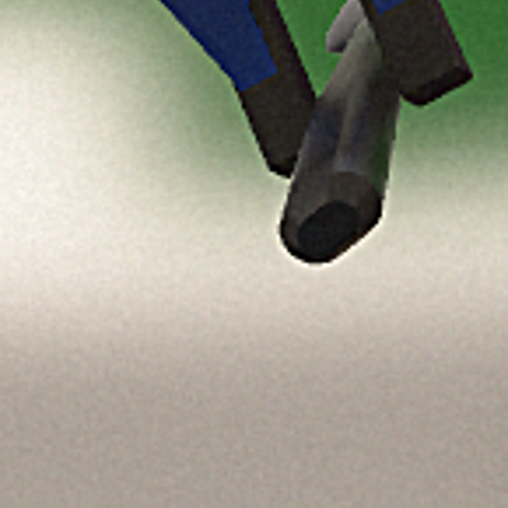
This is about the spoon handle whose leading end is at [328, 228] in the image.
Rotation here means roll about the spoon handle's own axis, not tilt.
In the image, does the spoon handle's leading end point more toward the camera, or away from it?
Toward
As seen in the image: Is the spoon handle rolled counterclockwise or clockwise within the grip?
Counterclockwise
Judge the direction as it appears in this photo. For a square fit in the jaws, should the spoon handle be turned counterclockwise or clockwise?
Clockwise
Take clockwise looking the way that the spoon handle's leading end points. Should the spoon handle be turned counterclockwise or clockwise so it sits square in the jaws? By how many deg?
11 deg counterclockwise
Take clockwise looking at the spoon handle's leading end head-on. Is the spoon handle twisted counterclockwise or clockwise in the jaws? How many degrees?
11 deg counterclockwise
